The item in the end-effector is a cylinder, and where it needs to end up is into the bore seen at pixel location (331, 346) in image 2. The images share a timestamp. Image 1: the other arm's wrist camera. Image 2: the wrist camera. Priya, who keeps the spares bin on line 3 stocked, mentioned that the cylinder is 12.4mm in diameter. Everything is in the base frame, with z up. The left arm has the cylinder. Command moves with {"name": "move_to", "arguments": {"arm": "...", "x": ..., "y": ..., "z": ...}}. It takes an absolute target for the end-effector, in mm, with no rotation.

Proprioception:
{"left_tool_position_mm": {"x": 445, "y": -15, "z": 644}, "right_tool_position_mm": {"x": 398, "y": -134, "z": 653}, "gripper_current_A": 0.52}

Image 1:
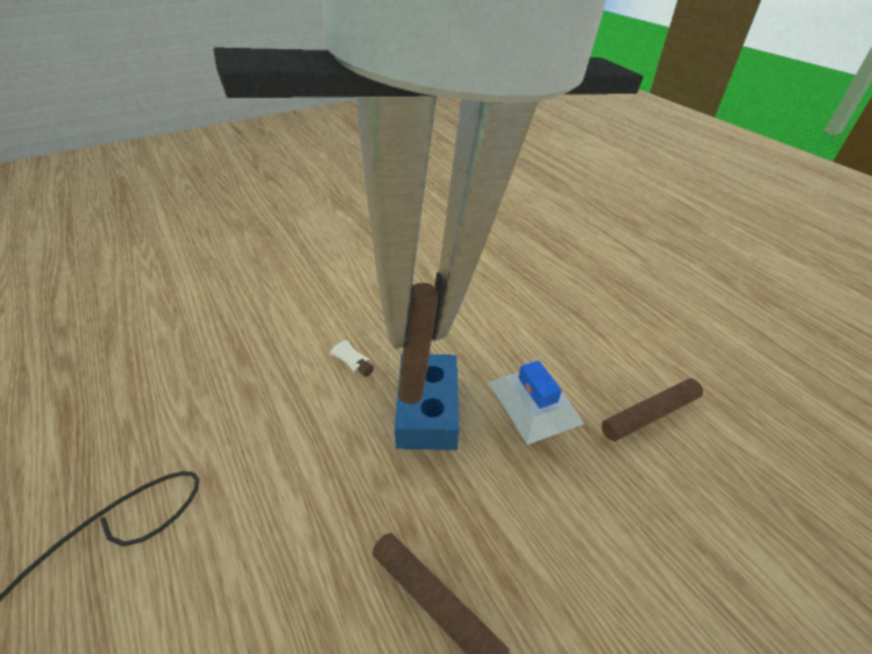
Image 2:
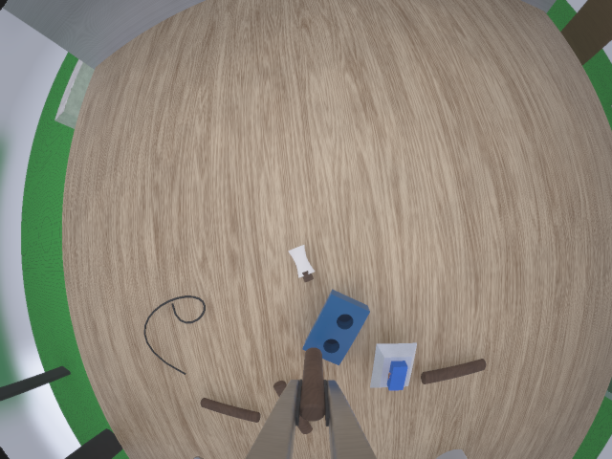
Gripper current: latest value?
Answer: 0.52 A
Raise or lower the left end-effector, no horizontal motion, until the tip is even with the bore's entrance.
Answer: {"name": "move_to", "arguments": {"arm": "left", "x": 445, "y": -15, "z": 628}}
